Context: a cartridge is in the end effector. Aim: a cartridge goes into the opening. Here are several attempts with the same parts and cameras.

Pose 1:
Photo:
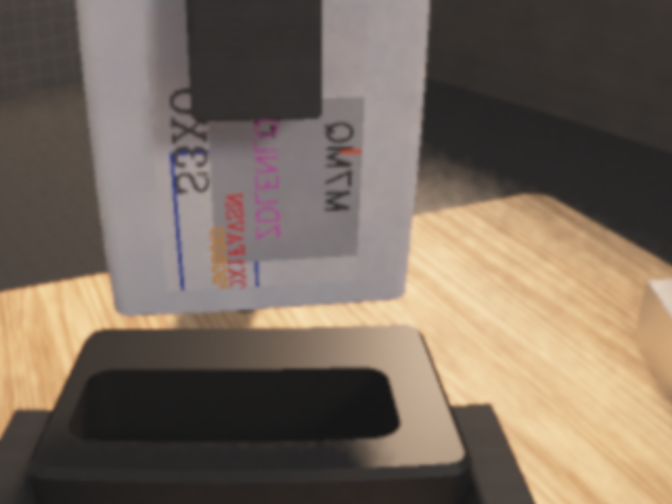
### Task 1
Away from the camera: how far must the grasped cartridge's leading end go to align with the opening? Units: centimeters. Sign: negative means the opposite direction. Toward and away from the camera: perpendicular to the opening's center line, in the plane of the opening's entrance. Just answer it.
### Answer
-1.46
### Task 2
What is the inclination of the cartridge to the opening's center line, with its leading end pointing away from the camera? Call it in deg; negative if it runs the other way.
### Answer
11.3
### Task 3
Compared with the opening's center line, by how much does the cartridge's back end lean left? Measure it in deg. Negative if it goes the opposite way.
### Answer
0.1

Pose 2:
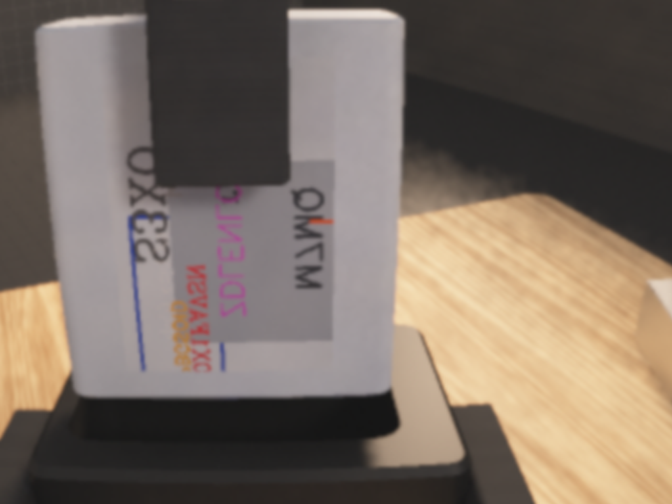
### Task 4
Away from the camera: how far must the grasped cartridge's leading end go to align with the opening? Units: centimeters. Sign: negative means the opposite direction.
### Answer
0.00
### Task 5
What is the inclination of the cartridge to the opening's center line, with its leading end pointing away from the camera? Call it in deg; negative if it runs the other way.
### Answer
0.0
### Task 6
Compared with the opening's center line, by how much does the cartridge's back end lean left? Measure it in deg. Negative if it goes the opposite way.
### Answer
0.0

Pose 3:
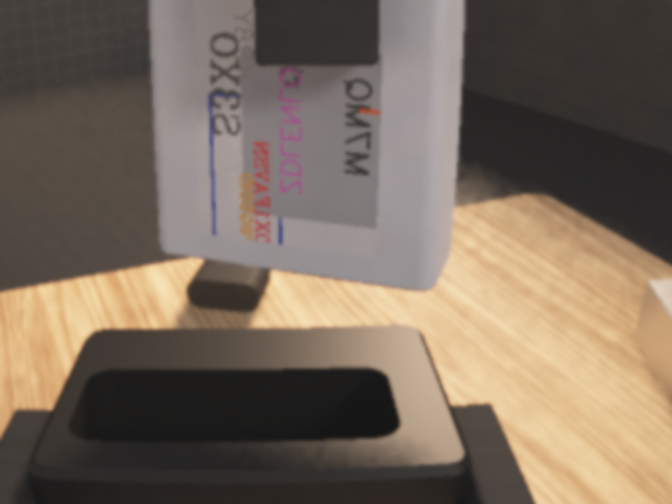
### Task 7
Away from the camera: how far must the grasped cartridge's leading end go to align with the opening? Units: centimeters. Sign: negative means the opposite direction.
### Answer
-1.69
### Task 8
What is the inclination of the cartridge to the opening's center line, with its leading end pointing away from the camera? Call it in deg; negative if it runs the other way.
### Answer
1.0
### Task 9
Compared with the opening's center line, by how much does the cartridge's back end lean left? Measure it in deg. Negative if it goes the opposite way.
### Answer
-0.5

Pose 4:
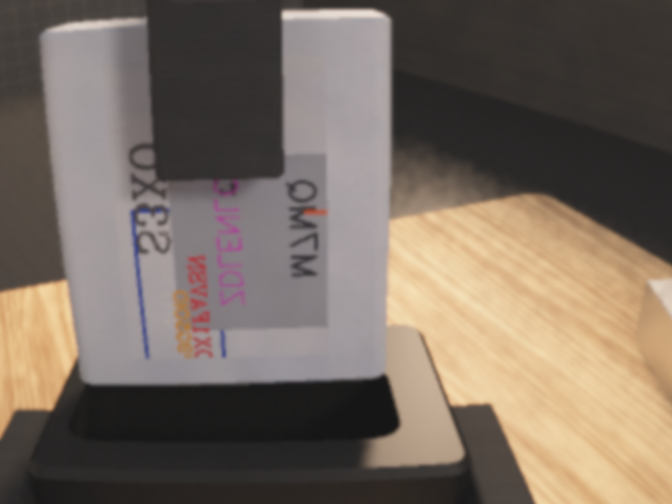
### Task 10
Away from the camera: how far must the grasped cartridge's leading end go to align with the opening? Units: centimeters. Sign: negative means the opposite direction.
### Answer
-0.51
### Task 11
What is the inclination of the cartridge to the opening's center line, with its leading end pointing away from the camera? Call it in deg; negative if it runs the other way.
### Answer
-0.1
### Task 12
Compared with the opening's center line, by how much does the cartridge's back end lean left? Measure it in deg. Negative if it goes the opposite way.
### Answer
0.9

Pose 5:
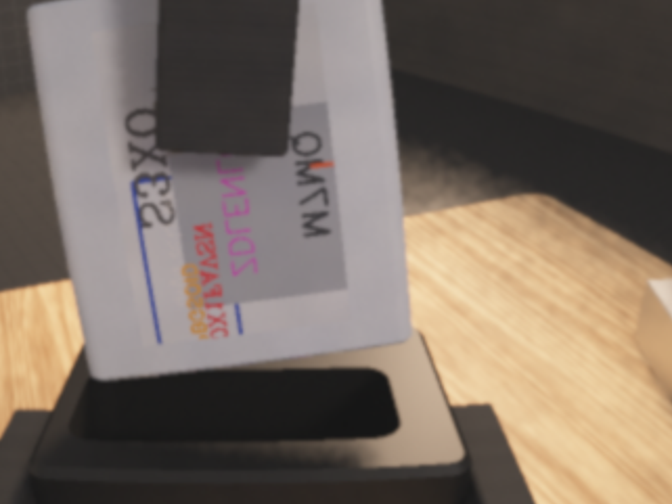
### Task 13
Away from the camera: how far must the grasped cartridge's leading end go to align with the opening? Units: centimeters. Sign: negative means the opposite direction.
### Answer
0.03
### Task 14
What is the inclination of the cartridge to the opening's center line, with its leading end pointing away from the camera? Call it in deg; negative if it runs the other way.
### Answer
-6.0
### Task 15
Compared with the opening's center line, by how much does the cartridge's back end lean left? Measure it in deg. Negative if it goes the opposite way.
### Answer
5.8

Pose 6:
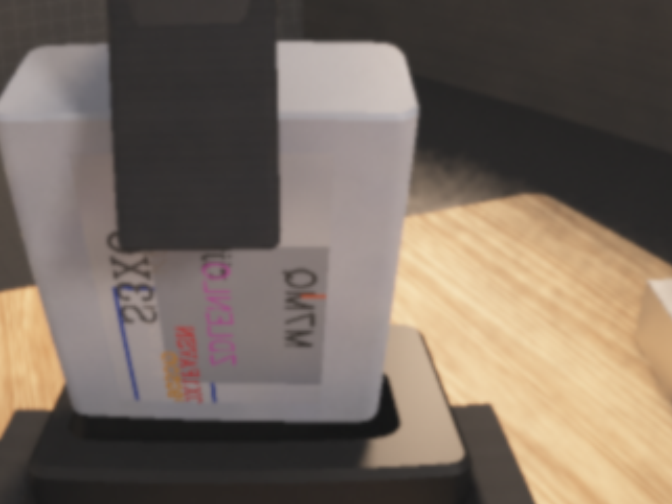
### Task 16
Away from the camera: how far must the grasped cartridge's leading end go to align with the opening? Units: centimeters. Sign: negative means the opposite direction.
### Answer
-0.22
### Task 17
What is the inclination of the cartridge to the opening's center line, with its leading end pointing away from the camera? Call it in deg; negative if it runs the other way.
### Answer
20.2
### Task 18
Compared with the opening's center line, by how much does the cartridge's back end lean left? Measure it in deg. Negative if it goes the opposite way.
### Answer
0.9

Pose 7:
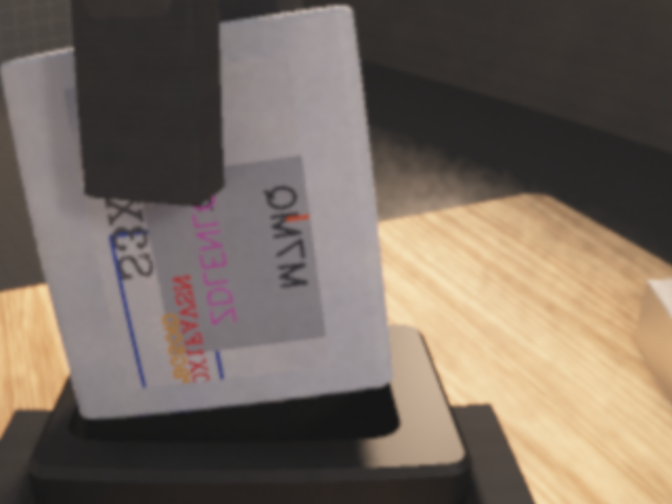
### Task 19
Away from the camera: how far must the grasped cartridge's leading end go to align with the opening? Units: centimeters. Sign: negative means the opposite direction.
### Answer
0.04
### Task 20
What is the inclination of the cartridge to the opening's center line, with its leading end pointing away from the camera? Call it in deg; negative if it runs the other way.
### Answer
-3.1
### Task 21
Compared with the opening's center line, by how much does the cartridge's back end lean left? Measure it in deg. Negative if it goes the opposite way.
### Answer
7.0

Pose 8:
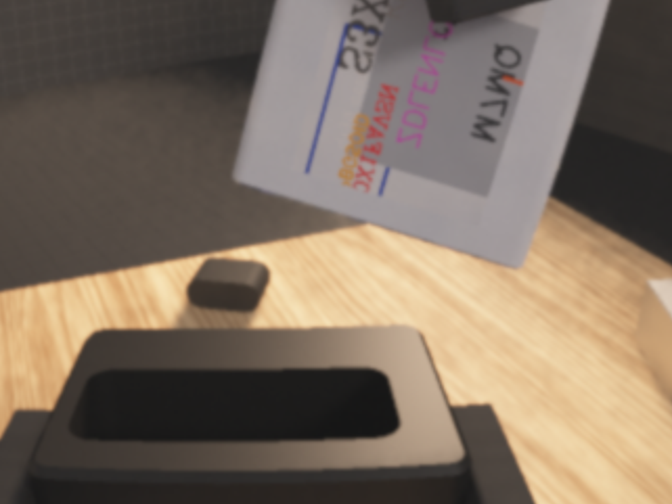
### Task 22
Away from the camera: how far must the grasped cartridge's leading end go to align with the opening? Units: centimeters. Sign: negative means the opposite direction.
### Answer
-1.46
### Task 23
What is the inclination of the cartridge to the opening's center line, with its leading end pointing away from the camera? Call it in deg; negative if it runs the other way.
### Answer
-1.2
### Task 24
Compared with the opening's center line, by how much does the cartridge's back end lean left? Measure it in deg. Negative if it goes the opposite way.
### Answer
-15.0
